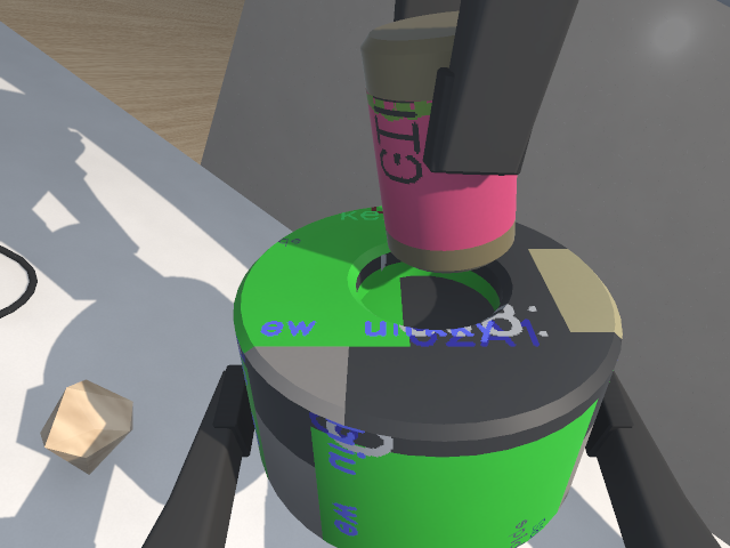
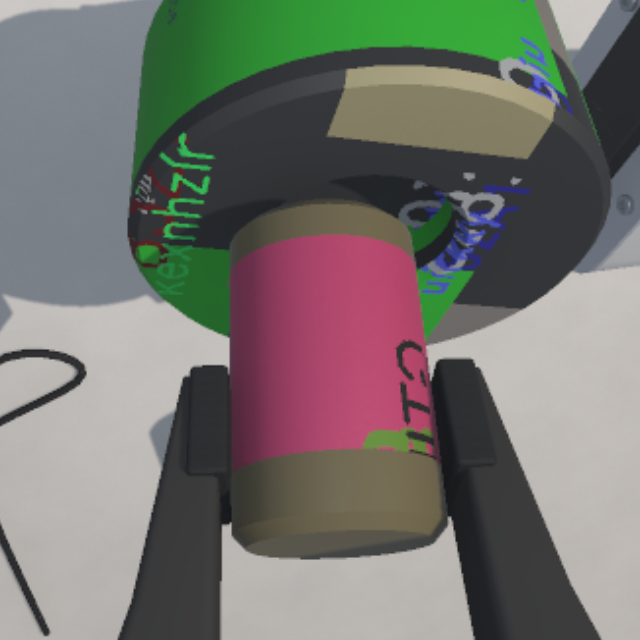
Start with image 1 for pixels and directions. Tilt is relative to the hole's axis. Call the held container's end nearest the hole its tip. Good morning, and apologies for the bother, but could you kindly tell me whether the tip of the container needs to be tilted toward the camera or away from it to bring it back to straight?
Toward

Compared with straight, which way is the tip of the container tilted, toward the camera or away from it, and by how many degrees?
Away from the camera, 3°

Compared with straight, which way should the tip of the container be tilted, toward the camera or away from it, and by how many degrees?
Toward the camera, 3°

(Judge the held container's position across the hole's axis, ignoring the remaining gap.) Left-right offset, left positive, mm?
-4.4 mm

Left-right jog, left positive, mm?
4.4 mm

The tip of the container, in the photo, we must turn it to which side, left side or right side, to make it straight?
left

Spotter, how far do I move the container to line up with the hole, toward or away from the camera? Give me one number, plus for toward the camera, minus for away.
+10.7 mm
